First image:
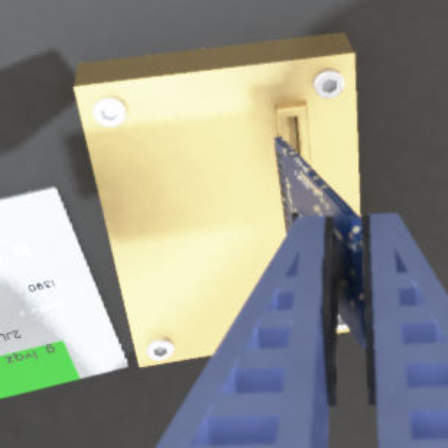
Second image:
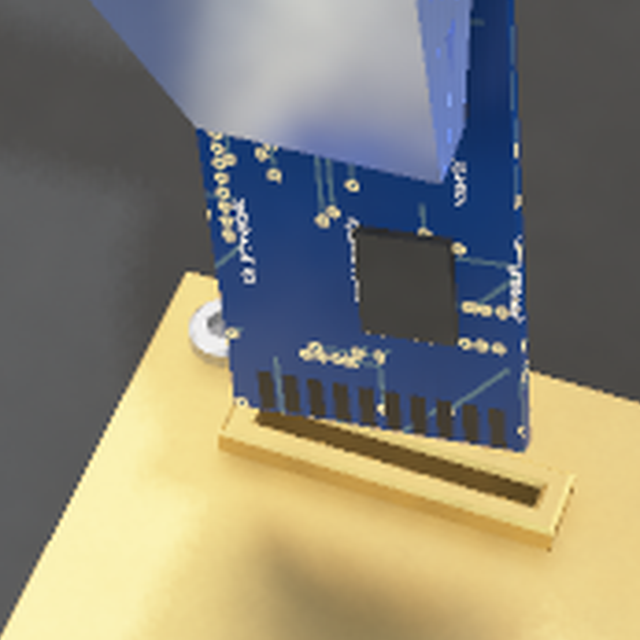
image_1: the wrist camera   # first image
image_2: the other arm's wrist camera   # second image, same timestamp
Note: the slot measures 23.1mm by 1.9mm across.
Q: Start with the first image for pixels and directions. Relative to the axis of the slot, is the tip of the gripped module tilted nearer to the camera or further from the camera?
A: further
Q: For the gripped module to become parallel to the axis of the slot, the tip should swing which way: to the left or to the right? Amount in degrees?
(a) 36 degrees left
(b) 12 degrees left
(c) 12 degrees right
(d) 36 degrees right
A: c
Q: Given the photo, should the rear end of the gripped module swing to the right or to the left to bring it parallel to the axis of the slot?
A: left
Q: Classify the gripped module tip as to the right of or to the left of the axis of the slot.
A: left
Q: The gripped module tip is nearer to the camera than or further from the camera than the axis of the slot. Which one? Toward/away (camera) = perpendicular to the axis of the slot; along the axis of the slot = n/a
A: nearer
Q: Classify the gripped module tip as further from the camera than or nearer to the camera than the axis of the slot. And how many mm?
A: 0.9 mm nearer
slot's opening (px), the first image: [297, 167]
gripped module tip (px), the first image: [284, 191]
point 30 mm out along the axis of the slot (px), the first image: [322, 261]
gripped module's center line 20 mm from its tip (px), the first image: [319, 233]
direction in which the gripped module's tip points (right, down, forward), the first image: [-0.37, -0.31, 0.88]
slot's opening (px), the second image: [396, 451]
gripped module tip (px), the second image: [380, 424]
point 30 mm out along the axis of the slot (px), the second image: [417, 195]
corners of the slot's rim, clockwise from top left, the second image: [261, 400], [542, 485], [534, 504], [252, 419]
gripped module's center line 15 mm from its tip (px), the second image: [365, 261]
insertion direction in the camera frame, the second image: [0.00, 0.55, 0.84]
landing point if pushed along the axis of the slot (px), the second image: [376, 487]
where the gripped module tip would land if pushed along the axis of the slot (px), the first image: [278, 168]
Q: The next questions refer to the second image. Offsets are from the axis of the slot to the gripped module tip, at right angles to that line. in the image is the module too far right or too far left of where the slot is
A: too far left
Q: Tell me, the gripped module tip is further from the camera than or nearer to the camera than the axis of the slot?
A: nearer
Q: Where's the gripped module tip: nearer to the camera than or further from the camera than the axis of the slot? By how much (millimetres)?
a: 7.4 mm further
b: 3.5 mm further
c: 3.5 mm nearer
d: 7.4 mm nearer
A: c
